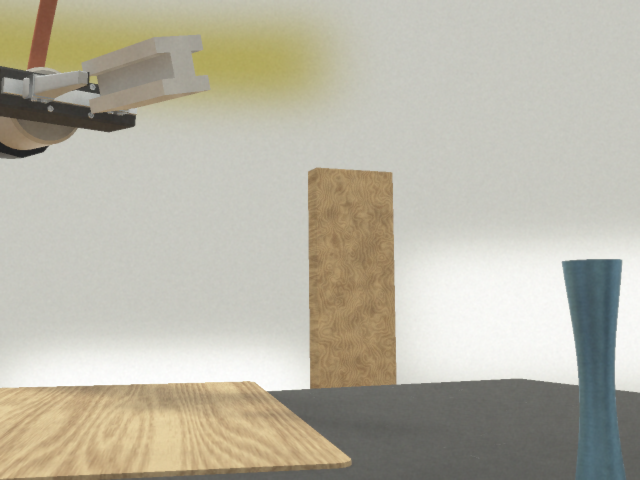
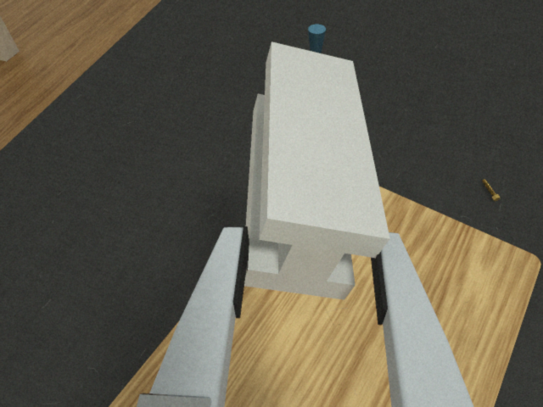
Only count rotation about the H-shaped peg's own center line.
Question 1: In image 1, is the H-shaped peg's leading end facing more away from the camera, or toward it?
Toward
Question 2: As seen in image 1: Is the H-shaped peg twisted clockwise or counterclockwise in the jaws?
Counterclockwise
